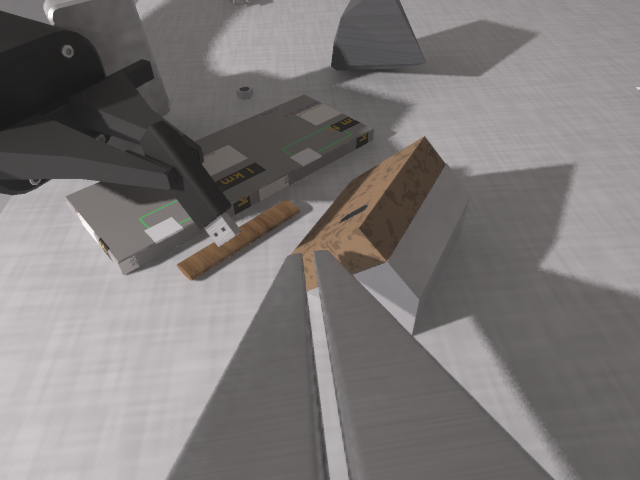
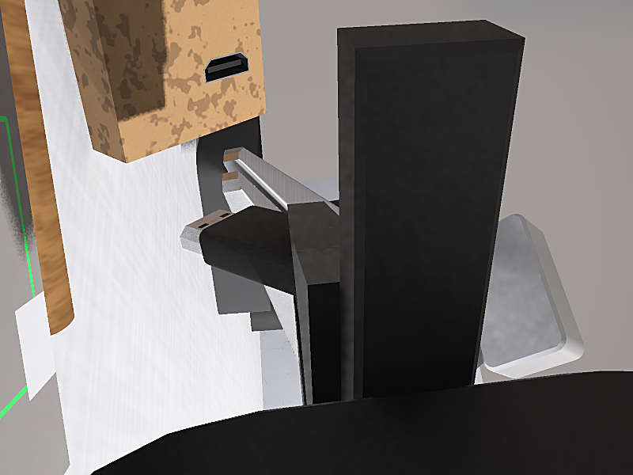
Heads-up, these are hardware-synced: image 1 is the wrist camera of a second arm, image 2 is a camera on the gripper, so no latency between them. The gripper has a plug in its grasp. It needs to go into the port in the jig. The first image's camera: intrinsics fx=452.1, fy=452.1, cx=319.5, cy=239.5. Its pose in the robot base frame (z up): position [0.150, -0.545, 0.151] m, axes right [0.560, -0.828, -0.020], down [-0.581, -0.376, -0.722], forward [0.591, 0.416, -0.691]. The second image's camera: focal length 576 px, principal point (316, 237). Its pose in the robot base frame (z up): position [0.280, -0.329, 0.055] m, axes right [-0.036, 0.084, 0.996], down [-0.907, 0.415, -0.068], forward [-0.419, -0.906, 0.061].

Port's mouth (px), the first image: (354, 213)
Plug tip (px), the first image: (231, 238)
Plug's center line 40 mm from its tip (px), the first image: (162, 146)
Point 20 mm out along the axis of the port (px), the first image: (318, 171)
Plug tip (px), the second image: (204, 226)
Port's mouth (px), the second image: (226, 66)
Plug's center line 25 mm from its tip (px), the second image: (282, 249)
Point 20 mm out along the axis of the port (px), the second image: (283, 78)
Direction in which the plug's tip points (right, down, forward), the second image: [-0.74, -0.19, 0.64]
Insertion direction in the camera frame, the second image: [-0.76, -0.31, 0.58]
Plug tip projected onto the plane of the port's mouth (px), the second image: (147, 199)
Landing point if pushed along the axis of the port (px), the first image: (271, 281)
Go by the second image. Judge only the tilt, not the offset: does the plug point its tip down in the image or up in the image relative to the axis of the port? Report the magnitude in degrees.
Down, 6°
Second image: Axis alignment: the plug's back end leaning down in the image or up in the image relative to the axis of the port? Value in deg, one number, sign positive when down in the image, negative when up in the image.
-6
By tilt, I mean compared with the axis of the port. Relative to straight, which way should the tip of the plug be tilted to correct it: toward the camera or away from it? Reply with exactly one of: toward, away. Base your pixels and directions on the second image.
toward
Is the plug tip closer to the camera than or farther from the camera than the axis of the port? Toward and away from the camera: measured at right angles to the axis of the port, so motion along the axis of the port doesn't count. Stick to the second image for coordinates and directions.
Closer
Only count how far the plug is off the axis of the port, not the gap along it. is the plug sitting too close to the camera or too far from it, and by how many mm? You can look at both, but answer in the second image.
too close to the camera, 12.1 mm
